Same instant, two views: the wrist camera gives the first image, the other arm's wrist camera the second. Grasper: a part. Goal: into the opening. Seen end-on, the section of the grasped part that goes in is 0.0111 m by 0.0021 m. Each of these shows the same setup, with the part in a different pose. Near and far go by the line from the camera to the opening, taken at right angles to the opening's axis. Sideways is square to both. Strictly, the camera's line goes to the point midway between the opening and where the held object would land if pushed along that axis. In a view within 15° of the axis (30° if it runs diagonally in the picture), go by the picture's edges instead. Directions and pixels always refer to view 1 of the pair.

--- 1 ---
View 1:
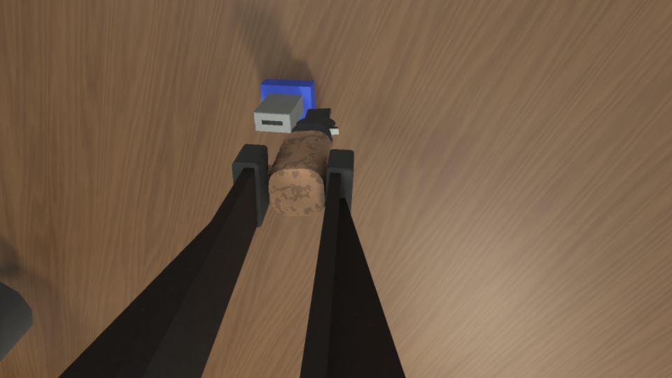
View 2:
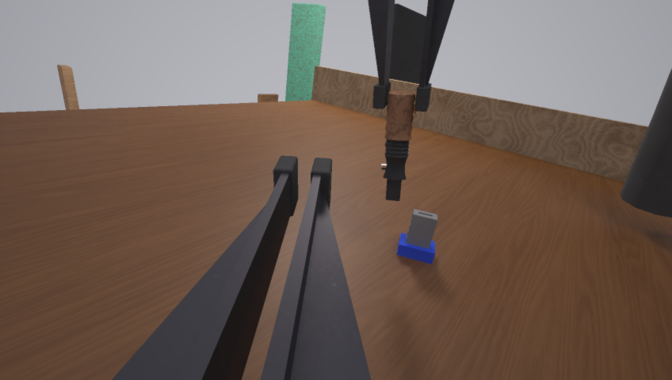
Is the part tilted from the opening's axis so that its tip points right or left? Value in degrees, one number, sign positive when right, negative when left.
-7

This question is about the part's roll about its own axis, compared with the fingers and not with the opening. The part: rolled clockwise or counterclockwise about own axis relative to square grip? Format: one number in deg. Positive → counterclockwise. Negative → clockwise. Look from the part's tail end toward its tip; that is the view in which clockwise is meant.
6

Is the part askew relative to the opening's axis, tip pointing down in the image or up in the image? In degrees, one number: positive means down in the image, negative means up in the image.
5

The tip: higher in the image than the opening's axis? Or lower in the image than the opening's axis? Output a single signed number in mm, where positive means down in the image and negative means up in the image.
-13.7

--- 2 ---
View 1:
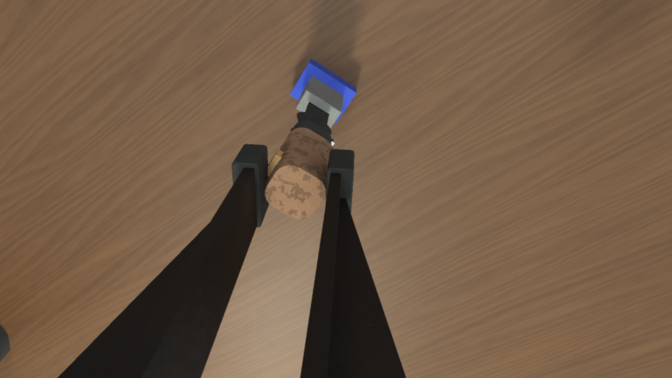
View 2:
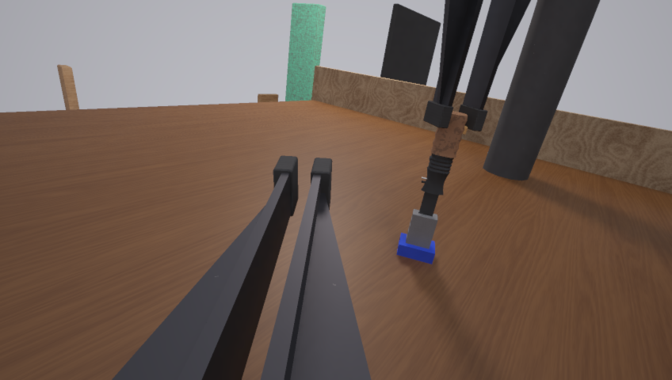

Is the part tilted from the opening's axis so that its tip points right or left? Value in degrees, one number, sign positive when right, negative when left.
0

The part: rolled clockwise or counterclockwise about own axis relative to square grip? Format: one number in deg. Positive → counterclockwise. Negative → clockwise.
-30

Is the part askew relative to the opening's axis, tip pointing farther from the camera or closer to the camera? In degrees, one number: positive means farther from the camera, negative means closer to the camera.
0

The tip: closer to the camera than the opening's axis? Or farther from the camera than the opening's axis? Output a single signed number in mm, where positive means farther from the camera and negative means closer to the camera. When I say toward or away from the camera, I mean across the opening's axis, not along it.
-0.2

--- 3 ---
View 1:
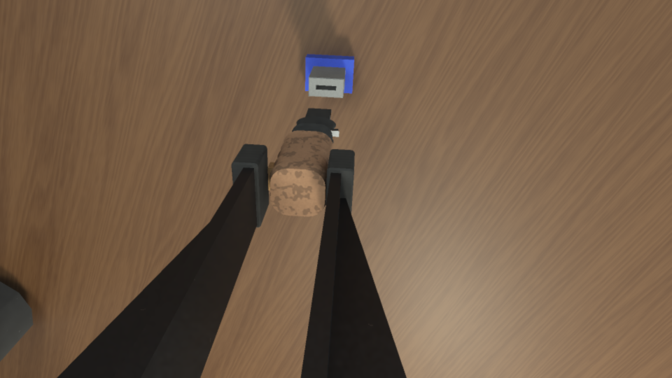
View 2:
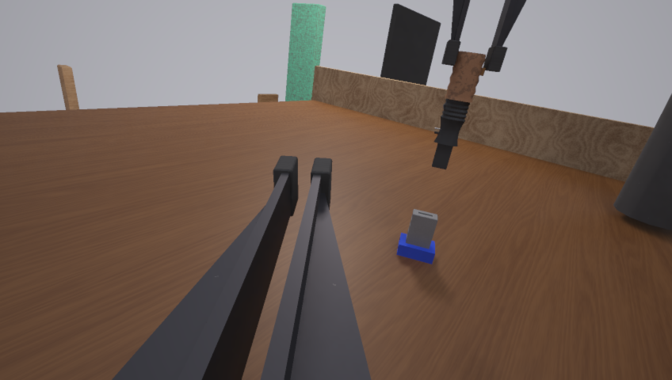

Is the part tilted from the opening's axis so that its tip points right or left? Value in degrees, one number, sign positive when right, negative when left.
0

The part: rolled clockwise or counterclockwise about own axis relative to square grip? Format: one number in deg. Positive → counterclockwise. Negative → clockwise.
0

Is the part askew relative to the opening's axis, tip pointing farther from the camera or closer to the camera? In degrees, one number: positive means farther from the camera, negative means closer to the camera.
0

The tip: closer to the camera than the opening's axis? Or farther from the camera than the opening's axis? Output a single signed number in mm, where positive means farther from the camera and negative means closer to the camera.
0.0

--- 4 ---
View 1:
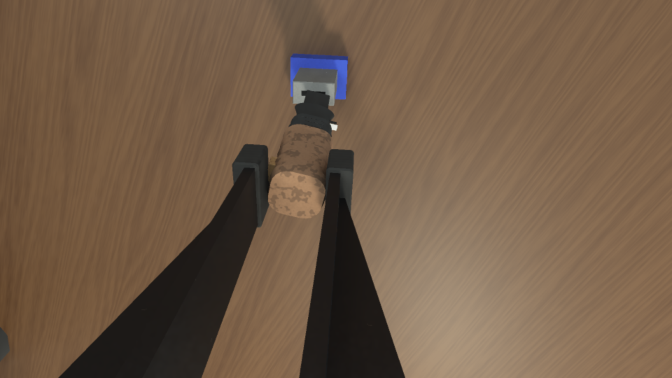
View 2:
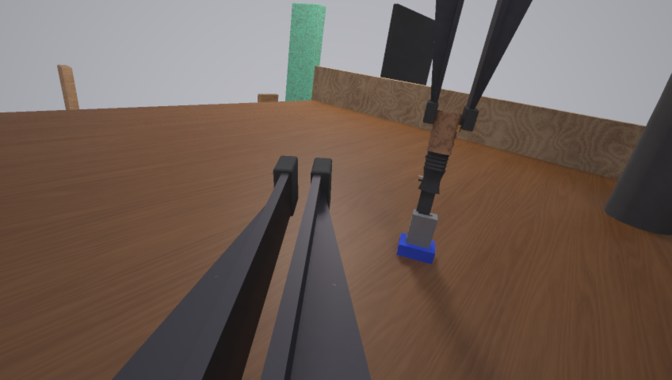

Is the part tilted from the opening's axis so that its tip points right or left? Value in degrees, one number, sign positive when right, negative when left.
-2

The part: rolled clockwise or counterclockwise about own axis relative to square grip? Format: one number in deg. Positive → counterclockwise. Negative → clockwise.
-12

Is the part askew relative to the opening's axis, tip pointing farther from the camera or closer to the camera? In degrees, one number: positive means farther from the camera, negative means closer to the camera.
-6

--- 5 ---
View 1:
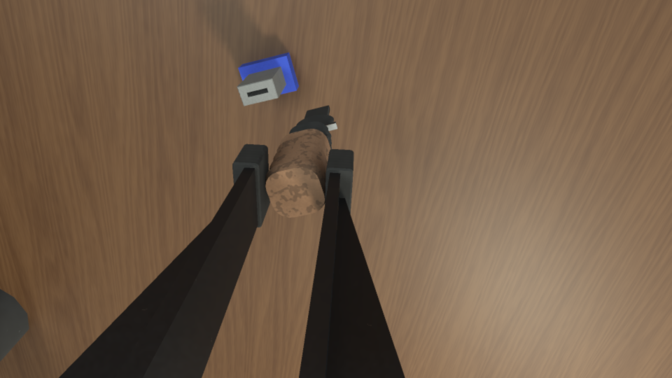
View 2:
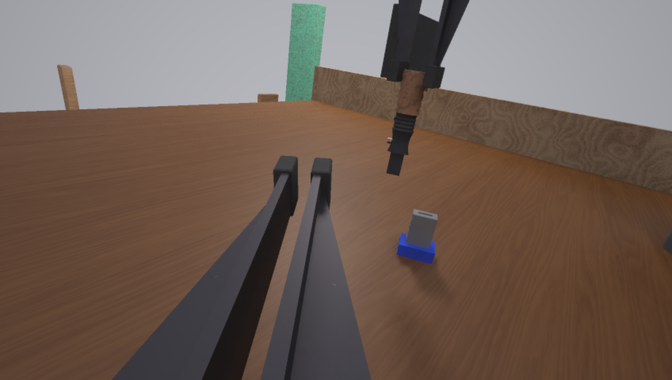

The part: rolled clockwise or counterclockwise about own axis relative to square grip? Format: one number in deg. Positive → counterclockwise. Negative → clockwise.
18

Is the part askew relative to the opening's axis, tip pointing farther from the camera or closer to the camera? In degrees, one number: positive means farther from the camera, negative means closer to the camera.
0
